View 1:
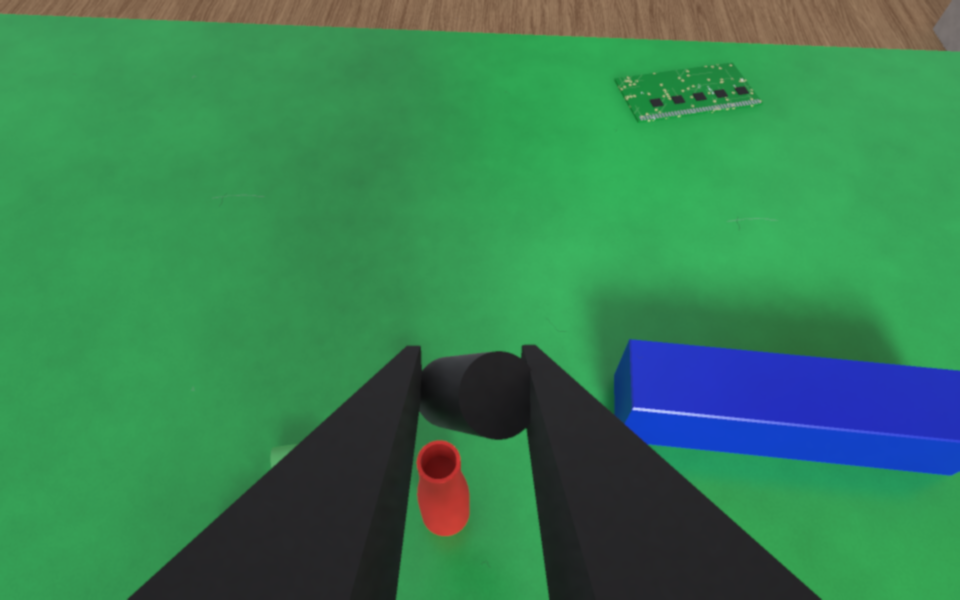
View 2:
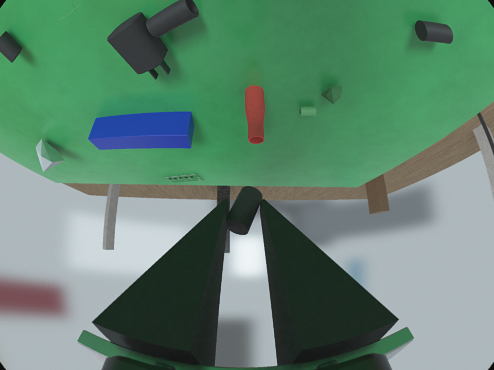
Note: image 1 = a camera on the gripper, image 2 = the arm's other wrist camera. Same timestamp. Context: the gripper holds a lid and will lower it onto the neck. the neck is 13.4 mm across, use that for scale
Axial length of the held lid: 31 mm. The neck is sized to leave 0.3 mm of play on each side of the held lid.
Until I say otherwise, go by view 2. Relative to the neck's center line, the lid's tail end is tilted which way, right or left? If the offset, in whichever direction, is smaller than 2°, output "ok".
Left

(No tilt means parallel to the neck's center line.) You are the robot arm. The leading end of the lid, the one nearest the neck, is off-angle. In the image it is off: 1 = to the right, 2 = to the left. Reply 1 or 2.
1

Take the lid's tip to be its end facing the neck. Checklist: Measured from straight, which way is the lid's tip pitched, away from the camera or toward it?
The tip is pitched 28° away from the camera.

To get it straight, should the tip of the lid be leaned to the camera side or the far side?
Lean it 28° to the camera side.

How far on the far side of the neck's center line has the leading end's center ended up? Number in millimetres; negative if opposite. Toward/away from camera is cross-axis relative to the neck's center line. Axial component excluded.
+1.3

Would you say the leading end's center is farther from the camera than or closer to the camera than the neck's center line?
Farther

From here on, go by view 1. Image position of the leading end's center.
(448, 392)

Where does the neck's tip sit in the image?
(438, 461)

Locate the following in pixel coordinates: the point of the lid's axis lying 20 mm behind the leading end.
(479, 393)

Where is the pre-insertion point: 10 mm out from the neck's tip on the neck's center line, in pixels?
(437, 449)

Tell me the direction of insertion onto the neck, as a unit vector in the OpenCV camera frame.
[-0.01, 0.56, 0.83]

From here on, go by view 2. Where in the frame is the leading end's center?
(251, 194)

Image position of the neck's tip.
(256, 140)

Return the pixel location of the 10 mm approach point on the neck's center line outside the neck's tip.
(256, 150)

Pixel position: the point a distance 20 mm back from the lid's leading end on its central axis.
(241, 214)

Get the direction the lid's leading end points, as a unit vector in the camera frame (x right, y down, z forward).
[0.35, -0.68, 0.65]

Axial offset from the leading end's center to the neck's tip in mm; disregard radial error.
45.3 mm

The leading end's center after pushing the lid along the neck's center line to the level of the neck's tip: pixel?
(250, 141)

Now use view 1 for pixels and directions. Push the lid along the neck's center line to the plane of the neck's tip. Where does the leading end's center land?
(453, 456)

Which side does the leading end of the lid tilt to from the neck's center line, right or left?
Left

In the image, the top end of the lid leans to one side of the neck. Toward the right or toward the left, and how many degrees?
Toward the right, 18°

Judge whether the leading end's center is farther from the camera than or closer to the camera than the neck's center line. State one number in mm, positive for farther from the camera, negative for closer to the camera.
+1.0

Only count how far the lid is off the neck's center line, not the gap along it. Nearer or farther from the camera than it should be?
farther
